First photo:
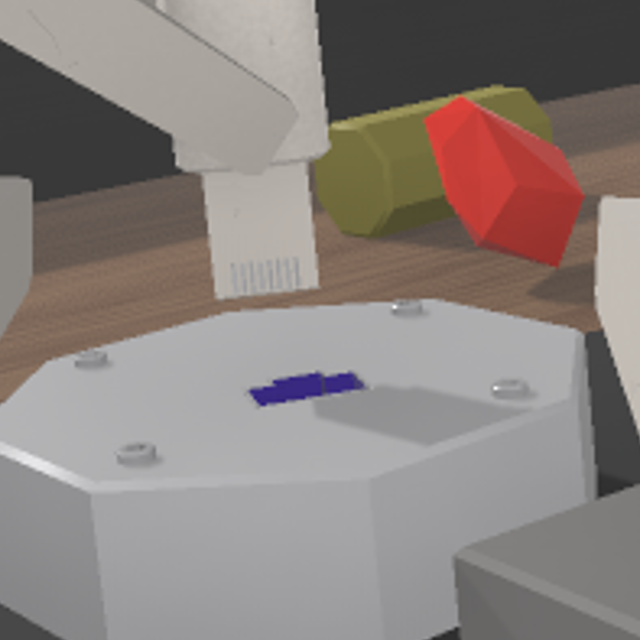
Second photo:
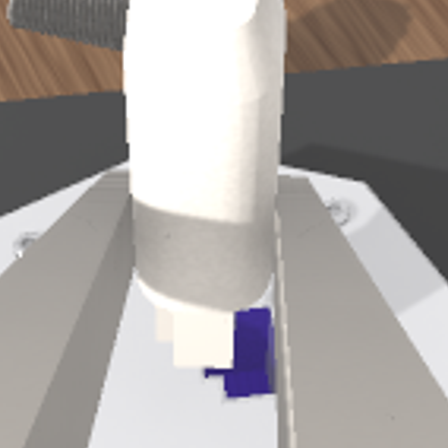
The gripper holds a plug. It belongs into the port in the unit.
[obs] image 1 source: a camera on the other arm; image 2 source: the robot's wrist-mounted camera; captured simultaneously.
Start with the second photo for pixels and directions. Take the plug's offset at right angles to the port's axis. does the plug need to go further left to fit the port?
no

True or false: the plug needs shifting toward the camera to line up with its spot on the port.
False

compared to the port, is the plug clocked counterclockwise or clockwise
clockwise

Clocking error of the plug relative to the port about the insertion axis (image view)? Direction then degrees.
CW 10.0 deg
